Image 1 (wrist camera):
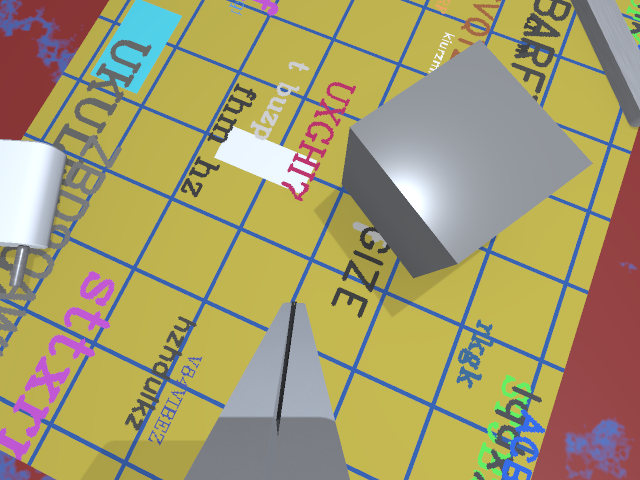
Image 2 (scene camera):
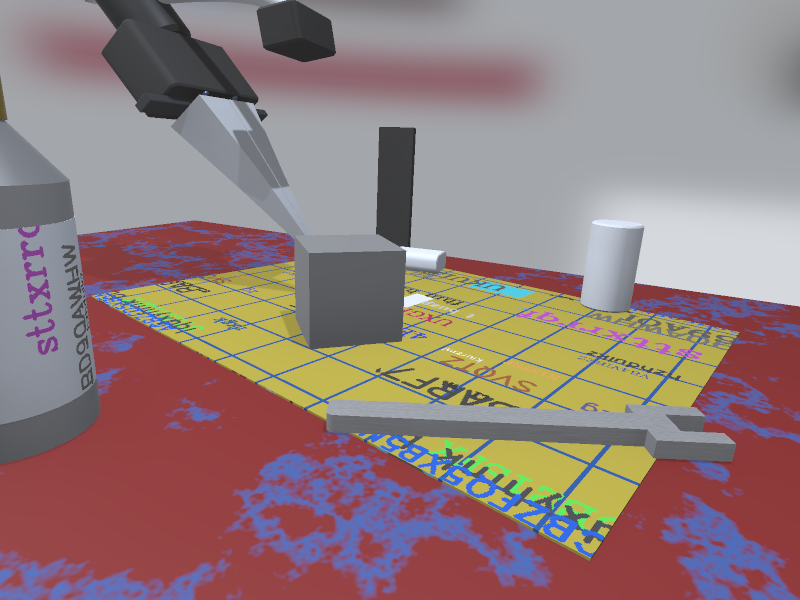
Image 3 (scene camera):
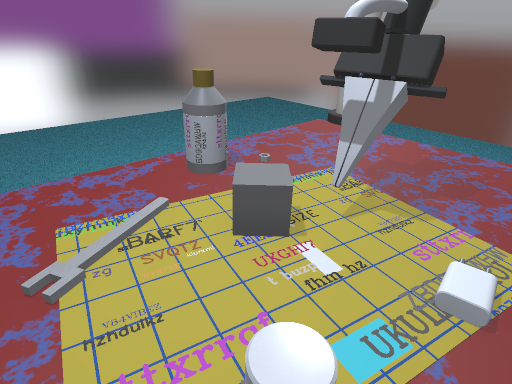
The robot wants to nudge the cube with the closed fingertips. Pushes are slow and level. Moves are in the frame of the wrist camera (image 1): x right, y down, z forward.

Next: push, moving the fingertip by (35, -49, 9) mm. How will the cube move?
It slides, and turns clockwise by about 10° (seen from above).
